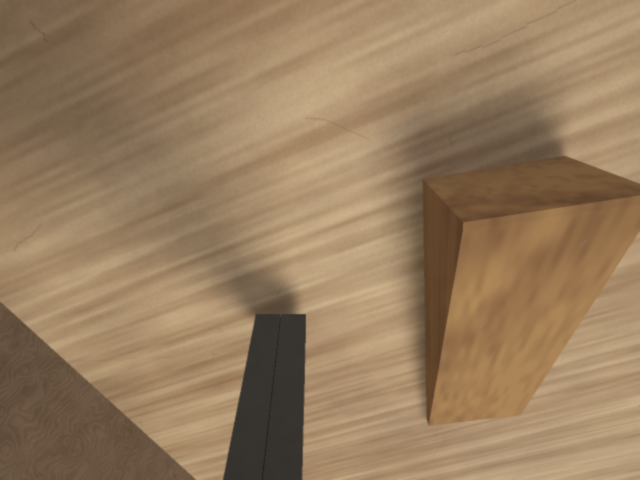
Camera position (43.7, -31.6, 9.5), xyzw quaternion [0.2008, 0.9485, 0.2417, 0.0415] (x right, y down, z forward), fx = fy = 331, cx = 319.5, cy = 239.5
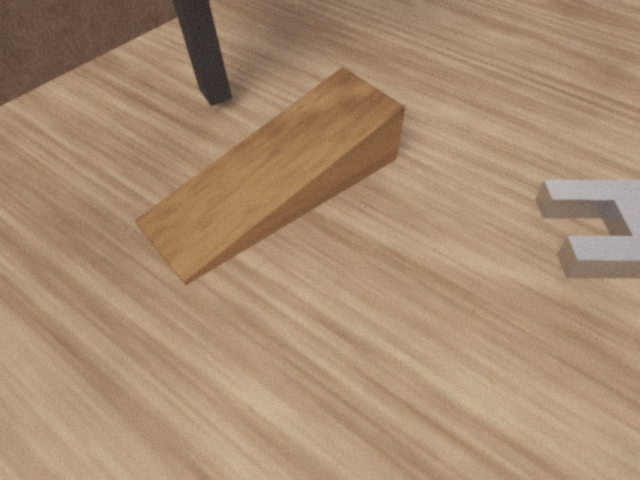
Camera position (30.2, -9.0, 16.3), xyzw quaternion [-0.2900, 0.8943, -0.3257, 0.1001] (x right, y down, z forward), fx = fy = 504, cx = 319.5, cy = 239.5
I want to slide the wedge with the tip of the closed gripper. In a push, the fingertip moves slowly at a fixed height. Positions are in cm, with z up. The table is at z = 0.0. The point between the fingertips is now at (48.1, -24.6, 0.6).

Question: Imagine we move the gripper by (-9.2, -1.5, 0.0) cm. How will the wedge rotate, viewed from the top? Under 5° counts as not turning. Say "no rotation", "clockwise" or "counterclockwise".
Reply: clockwise

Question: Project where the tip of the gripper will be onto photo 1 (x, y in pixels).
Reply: (550, 185)

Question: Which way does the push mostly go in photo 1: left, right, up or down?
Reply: right

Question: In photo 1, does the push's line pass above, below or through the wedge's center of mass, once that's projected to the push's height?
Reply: Above it
